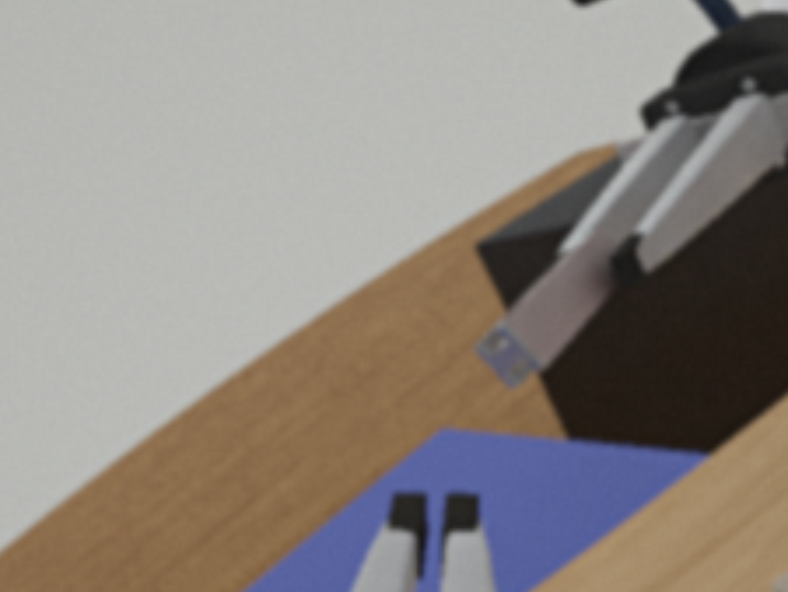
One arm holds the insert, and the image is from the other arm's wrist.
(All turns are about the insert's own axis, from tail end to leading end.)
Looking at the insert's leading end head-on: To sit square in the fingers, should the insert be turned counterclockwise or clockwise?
Clockwise

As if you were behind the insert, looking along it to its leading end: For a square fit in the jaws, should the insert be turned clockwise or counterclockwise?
Counterclockwise

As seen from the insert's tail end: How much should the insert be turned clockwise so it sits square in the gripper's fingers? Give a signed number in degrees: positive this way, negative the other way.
-22

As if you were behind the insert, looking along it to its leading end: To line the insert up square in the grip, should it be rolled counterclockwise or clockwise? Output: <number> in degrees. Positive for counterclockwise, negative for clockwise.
22
